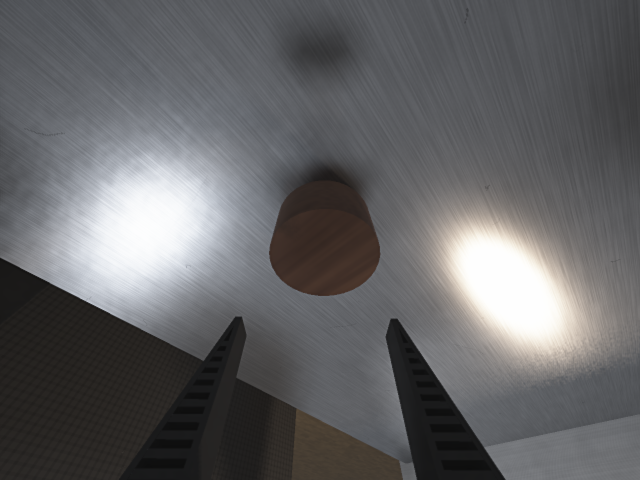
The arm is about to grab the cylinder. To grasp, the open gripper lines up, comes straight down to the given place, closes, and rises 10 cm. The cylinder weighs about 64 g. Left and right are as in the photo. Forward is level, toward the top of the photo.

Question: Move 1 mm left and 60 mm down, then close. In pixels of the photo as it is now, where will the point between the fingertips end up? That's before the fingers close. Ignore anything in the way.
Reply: (315, 252)

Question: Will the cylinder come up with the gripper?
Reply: Yes
